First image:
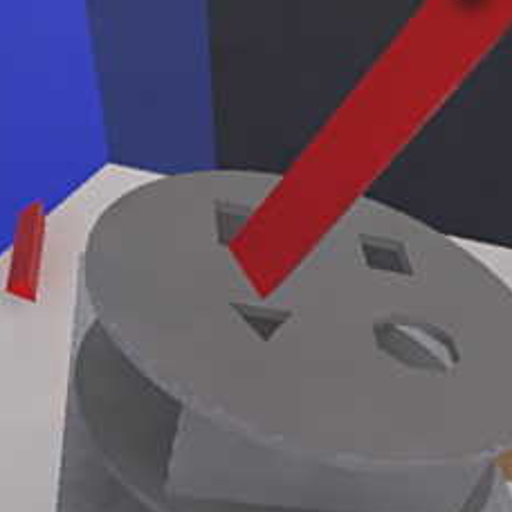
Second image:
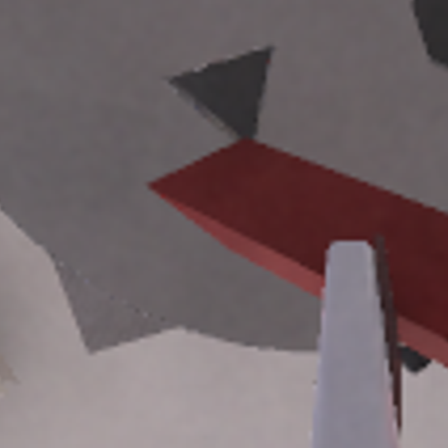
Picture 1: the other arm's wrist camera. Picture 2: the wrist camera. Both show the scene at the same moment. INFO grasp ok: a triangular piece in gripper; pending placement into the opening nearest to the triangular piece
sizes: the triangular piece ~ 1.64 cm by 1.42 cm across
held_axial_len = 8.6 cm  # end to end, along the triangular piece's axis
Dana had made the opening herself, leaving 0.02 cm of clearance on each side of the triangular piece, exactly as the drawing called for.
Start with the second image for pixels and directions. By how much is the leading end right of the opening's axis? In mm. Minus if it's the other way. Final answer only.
-2
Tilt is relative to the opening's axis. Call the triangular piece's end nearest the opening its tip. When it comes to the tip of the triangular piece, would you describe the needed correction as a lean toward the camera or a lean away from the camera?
Toward
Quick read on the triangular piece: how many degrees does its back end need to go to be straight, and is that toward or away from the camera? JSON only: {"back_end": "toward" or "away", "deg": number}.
{"back_end": "away", "deg": 12}
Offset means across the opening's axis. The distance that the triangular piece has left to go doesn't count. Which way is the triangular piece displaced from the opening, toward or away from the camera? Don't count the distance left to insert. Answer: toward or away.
away
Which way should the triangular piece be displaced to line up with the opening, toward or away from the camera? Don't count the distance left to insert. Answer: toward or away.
toward
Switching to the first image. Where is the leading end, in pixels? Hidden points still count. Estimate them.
[257, 276]
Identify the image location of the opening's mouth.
[262, 316]
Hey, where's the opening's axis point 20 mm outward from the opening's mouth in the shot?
[282, 243]
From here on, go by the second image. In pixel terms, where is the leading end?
[207, 190]
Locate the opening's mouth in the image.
[229, 93]
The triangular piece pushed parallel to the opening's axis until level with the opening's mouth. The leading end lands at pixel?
[211, 155]
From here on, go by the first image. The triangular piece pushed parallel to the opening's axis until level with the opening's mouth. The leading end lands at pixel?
[242, 333]
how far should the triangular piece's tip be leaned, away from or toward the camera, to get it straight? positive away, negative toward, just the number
+7°
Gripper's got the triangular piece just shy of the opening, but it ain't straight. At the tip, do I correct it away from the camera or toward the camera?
Away
